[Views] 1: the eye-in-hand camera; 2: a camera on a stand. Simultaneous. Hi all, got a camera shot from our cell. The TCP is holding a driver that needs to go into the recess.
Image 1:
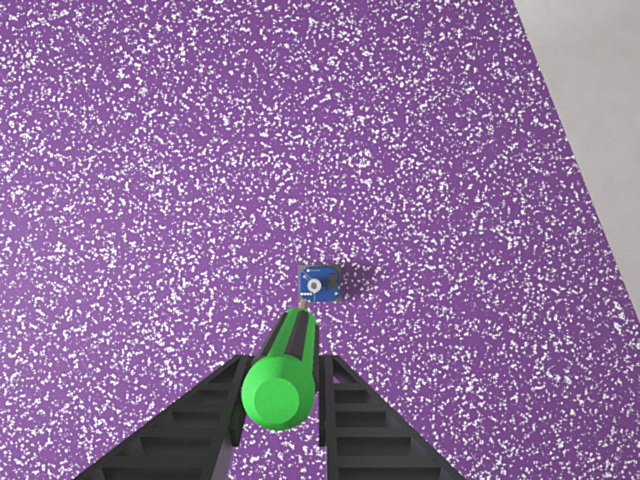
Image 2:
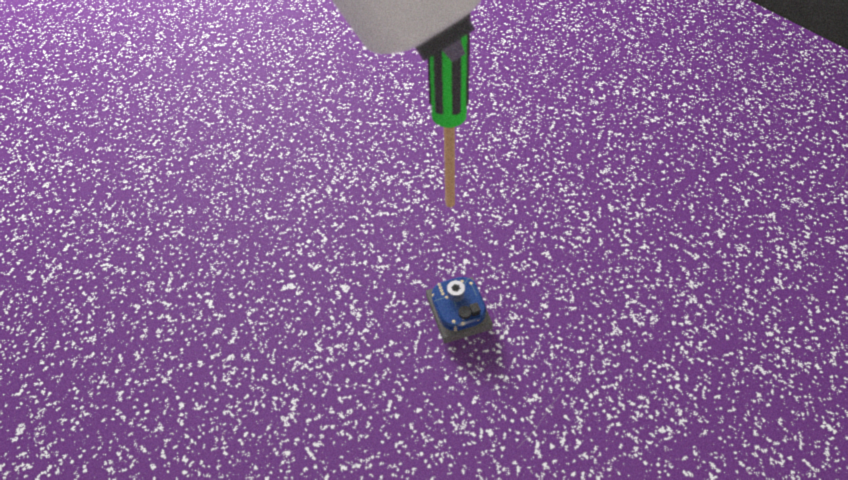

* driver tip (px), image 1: [304, 302]
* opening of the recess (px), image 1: [314, 285]
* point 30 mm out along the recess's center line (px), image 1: [313, 290]
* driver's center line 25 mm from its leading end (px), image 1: [302, 311]
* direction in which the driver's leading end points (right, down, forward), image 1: [0.00, 0.03, 1.00]
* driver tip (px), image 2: [450, 204]
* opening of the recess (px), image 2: [456, 287]
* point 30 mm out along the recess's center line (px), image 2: [455, 256]
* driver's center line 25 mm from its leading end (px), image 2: [449, 168]
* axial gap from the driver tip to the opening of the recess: 68.4 mm
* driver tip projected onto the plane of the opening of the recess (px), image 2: [451, 282]
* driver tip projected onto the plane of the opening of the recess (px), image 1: [308, 287]
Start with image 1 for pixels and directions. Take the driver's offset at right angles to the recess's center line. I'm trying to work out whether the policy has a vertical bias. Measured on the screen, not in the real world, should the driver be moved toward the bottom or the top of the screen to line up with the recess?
Top
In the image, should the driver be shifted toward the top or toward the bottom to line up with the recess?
Toward the top
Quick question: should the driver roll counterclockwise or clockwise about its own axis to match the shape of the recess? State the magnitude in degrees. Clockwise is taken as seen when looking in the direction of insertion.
Can't tell exactly from this view: probably between 26 degrees clockwise and 7 degrees counterclockwise. I'd look again from closer, or from another side.
